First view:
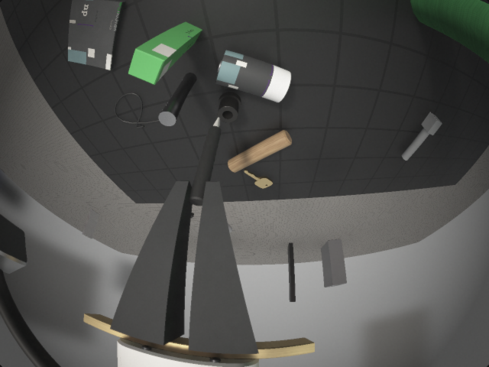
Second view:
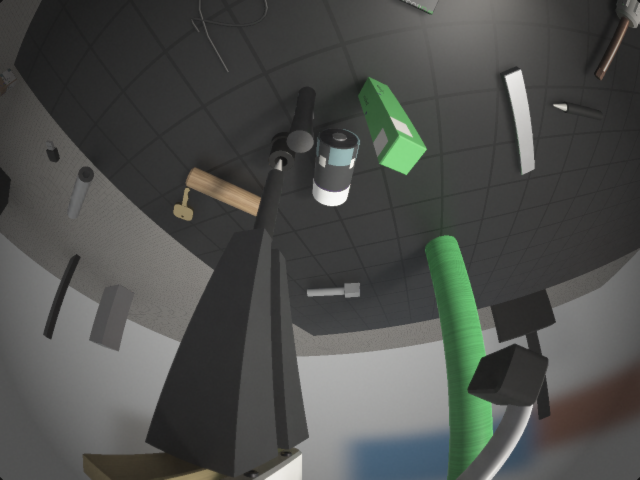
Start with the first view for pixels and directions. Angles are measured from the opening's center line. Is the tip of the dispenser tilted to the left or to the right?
The tip is tilted to the right.
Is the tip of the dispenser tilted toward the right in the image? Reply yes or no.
yes
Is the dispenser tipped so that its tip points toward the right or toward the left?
Its tip points toward the right.
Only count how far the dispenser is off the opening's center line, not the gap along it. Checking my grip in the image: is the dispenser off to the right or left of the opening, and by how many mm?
Left, 8.0 mm
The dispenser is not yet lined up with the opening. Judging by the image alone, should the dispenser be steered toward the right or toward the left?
Toward the right
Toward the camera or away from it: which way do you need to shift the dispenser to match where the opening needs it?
Away
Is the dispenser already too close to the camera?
Yes
